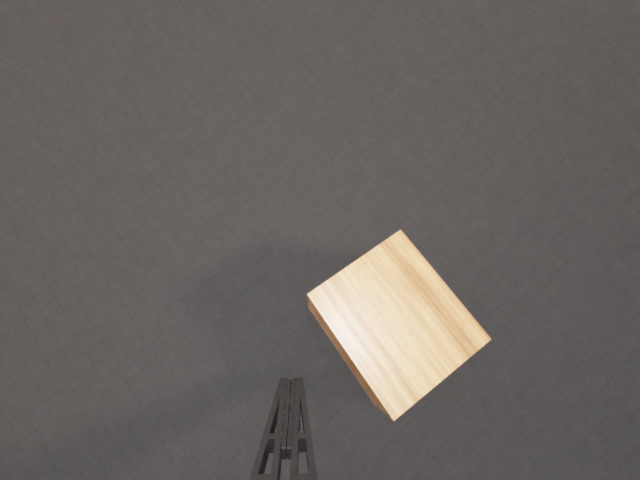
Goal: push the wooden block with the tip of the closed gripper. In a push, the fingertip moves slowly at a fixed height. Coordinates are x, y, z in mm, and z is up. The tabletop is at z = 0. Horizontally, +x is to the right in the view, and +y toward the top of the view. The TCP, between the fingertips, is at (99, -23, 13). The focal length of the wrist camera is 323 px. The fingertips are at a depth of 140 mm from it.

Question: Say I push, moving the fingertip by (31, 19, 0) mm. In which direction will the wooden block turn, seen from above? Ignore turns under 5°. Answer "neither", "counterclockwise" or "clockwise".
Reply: neither
